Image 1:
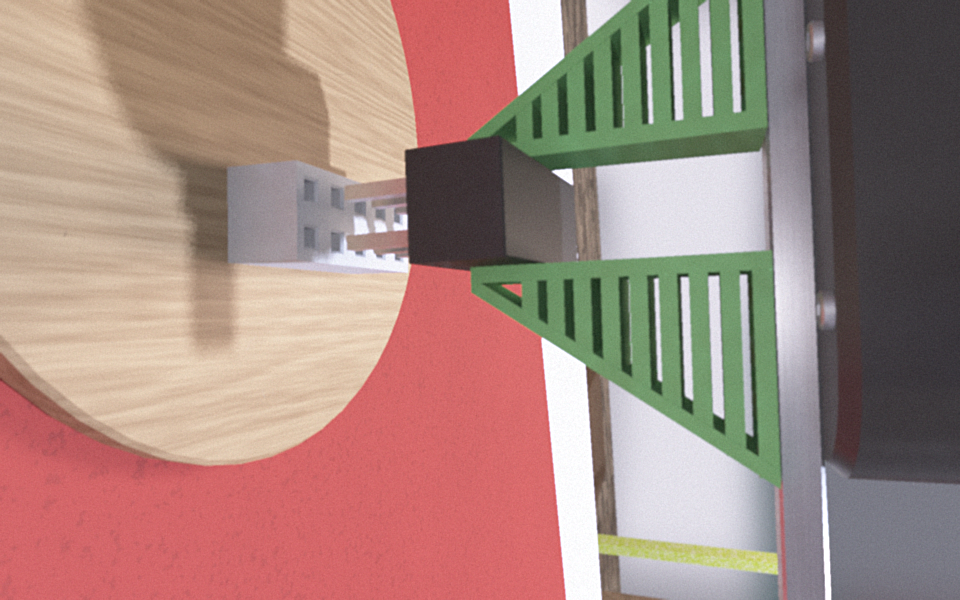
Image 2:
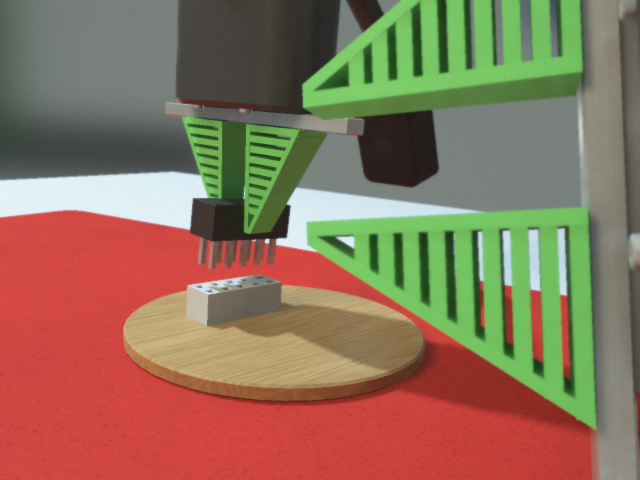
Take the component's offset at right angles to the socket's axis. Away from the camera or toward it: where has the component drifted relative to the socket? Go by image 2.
Away from it
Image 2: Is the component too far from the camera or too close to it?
Too far from the camera, by 1.8 mm.
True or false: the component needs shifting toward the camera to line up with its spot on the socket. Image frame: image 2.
True
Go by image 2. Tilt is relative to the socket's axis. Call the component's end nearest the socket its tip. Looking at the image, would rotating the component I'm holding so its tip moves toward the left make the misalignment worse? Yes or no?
Yes
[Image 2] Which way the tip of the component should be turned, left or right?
It should be turned to the right.
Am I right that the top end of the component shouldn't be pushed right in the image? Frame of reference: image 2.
Yes
